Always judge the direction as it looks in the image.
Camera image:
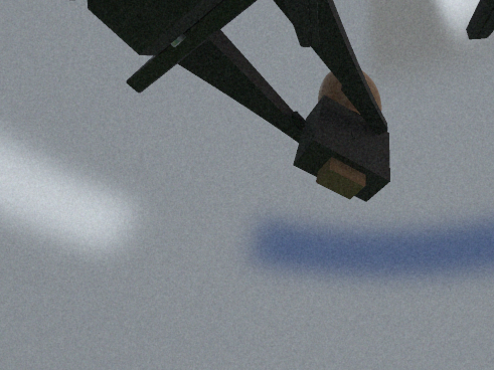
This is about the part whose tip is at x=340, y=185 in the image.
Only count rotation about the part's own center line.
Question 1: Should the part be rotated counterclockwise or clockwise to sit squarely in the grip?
Clockwise
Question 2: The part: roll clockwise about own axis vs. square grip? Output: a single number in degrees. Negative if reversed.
-22
